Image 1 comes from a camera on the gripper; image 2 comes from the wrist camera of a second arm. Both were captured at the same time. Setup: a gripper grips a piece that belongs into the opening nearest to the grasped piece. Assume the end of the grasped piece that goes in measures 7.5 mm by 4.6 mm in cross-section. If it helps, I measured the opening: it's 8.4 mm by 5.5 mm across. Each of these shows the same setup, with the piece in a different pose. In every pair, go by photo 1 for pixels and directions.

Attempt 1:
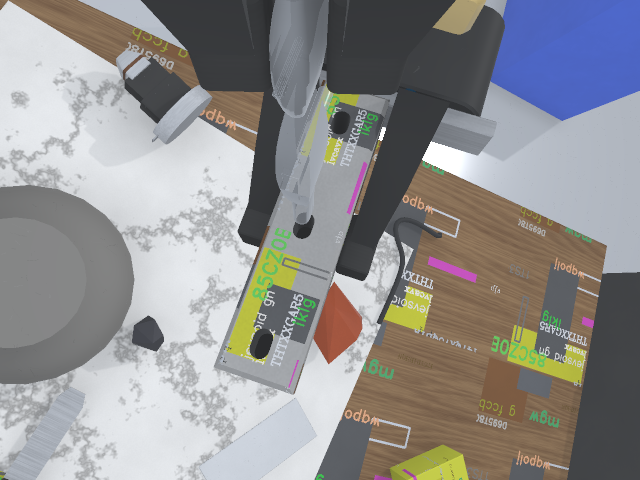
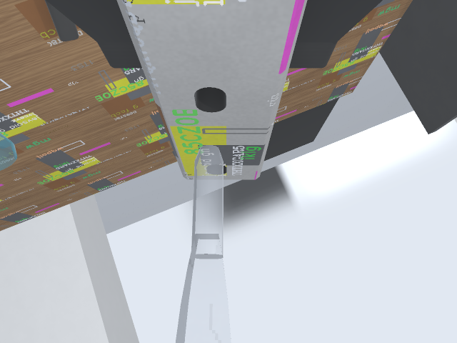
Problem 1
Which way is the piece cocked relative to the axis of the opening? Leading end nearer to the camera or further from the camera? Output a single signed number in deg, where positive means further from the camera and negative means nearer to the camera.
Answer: 0
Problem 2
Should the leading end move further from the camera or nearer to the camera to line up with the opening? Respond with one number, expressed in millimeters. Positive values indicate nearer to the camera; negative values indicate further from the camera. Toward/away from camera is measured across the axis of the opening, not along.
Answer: 0.0
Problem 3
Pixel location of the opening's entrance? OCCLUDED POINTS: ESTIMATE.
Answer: (303, 225)
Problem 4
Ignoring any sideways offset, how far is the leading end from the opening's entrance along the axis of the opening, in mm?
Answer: 9.6 mm

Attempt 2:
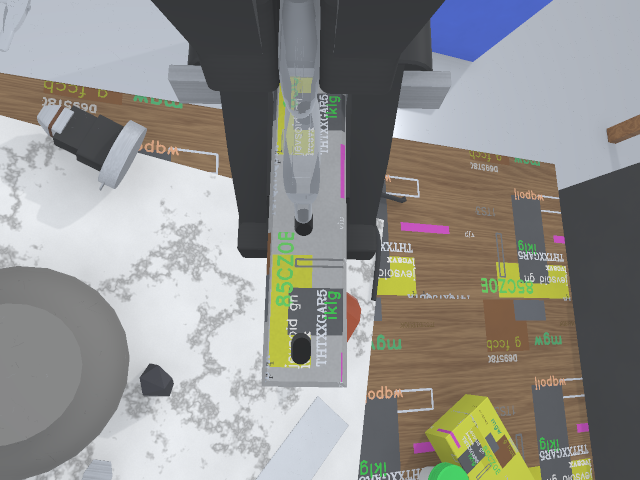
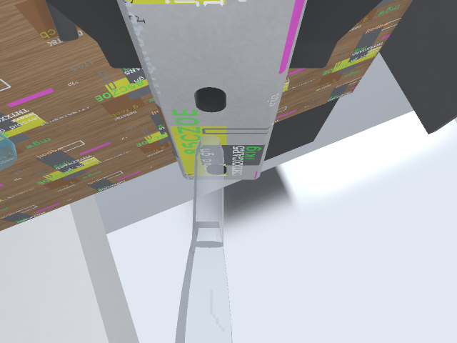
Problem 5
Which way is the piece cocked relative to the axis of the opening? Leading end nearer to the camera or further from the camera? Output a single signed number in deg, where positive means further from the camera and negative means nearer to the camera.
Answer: 0
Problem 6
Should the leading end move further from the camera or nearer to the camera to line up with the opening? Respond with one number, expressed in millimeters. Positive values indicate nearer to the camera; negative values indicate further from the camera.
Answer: 0.0
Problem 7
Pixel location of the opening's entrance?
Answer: (303, 222)
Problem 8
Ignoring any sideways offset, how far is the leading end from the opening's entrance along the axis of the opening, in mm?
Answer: 7.8 mm

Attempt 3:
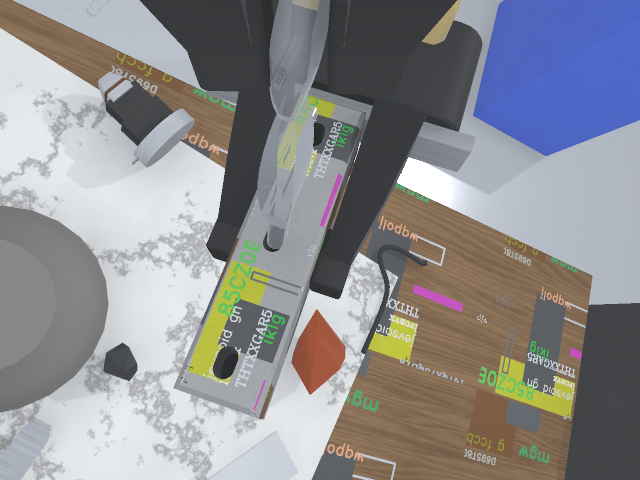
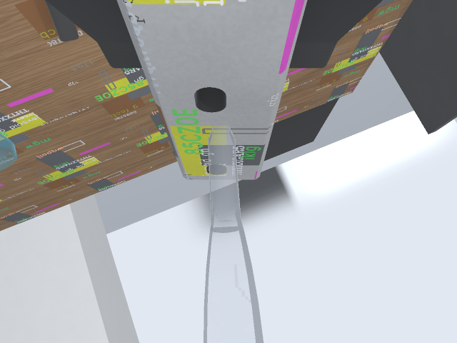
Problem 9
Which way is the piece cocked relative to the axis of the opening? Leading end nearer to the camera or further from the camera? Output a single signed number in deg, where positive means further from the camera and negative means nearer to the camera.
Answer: -2
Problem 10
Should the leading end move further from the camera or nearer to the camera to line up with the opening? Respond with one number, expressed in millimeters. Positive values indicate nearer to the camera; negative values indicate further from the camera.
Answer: -2.6
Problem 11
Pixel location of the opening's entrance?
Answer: (274, 238)
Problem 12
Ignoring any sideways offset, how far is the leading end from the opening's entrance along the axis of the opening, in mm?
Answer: 5.1 mm

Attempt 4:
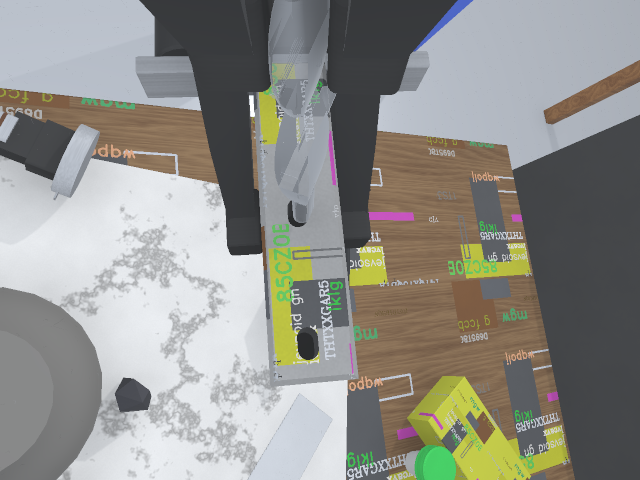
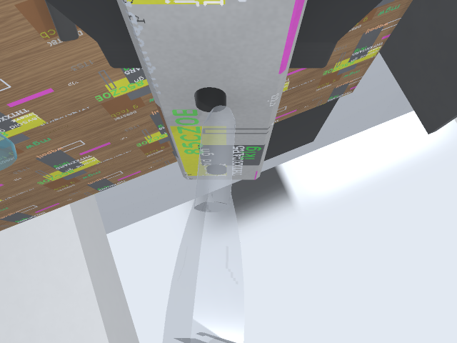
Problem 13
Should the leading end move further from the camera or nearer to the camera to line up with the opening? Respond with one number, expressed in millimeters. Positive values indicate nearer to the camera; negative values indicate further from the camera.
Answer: -0.5
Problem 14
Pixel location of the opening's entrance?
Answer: (297, 212)
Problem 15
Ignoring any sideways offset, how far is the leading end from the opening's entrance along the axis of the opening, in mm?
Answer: 1.9 mm
